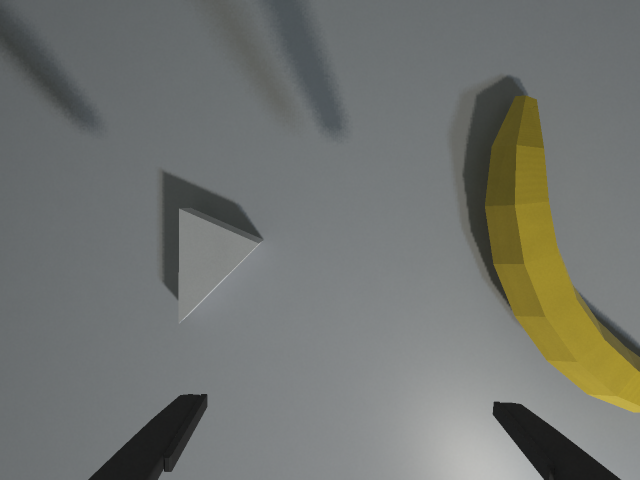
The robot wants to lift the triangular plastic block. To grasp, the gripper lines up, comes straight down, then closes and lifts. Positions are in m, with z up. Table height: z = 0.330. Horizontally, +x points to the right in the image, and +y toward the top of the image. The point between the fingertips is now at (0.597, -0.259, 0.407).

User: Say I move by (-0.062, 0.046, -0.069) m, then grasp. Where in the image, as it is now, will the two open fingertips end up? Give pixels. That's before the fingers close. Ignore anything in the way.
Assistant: (118, 228) and (300, 233)

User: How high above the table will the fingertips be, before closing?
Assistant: 0.008 m

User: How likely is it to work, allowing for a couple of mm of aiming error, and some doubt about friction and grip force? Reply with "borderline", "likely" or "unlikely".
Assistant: borderline

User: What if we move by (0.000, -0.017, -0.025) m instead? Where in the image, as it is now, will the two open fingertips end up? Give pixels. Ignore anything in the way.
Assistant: (229, 407) and (459, 413)

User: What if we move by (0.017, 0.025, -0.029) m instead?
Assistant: (274, 296) and (506, 301)
